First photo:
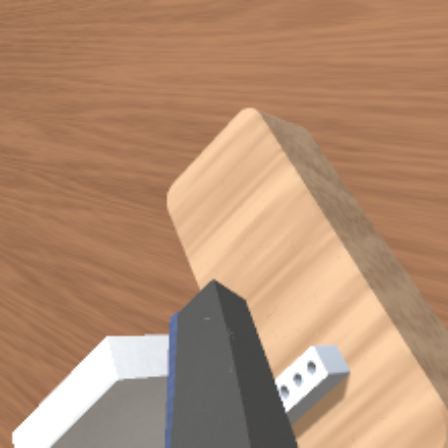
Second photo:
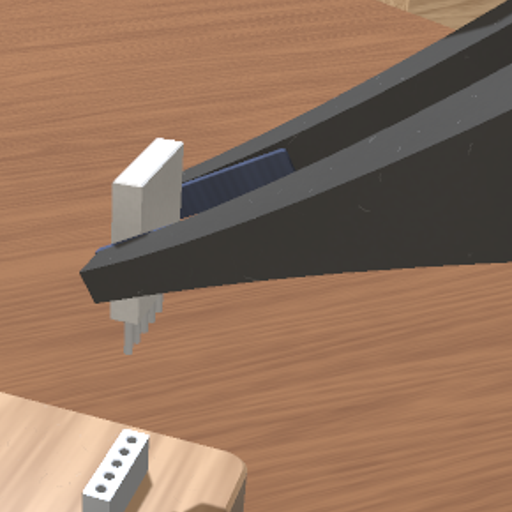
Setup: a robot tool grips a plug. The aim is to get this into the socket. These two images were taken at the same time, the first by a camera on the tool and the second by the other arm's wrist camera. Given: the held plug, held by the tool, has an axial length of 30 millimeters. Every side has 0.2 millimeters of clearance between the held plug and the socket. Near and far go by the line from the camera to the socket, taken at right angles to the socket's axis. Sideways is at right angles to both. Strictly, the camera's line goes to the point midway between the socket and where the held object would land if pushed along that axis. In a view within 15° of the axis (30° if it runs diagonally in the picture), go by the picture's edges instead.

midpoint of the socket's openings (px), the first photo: (283, 392)
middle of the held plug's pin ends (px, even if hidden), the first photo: (229, 388)
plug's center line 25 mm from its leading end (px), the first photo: (93, 404)
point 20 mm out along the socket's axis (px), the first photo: (207, 402)
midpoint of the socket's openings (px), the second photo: (117, 463)
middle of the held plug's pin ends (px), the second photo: (143, 330)
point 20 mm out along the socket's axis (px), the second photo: (119, 363)
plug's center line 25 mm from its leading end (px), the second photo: (148, 189)
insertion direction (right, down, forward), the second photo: [0.02, 0.88, 0.47]
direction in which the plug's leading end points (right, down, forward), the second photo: [0.02, 0.88, 0.47]
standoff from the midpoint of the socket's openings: 22.6 mm
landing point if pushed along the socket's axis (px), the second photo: (140, 442)
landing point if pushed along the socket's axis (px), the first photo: (314, 378)
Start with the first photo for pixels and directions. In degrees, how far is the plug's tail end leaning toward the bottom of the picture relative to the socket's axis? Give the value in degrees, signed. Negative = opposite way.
0
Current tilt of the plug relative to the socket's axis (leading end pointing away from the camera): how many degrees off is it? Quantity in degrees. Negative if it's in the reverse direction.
0
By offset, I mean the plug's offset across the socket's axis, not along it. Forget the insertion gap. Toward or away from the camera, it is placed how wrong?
Too much toward the camera
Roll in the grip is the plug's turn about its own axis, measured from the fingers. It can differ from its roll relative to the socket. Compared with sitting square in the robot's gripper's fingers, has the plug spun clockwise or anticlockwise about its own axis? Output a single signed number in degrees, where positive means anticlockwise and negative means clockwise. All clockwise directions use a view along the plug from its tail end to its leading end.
0
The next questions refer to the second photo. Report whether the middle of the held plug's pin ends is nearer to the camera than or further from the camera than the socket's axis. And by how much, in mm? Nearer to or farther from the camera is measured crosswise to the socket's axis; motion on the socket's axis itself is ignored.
further, 5.8 mm
